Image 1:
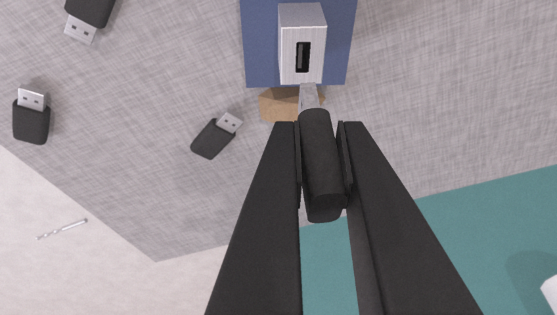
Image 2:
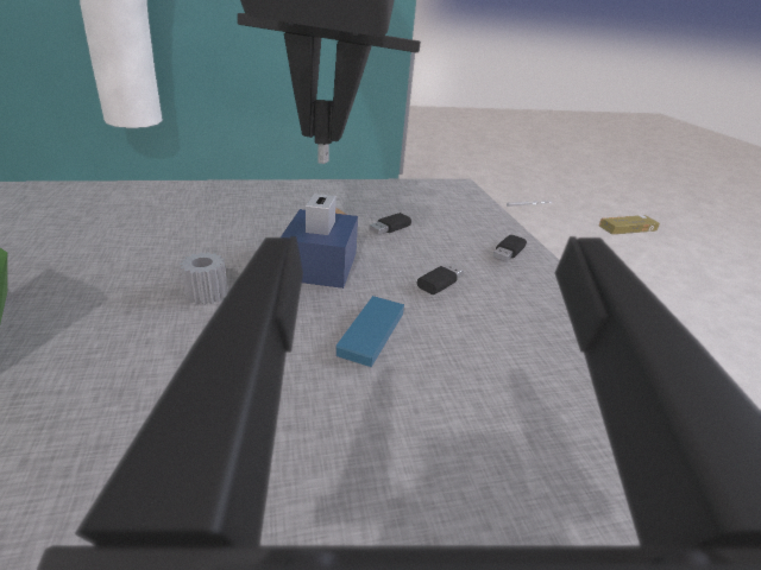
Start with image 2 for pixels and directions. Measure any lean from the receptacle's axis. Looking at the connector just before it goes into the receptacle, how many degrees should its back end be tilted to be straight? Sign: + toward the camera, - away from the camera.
+11°
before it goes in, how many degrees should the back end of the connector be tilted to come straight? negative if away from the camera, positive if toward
+11°
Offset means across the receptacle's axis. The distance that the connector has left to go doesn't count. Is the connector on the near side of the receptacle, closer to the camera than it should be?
Yes
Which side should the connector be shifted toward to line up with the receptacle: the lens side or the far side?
the far side
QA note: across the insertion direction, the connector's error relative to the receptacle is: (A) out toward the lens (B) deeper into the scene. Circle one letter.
A
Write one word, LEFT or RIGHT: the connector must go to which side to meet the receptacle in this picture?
LEFT
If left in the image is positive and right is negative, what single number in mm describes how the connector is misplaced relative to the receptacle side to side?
-1.1 mm
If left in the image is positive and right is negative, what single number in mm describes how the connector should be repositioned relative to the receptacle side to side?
+1.1 mm
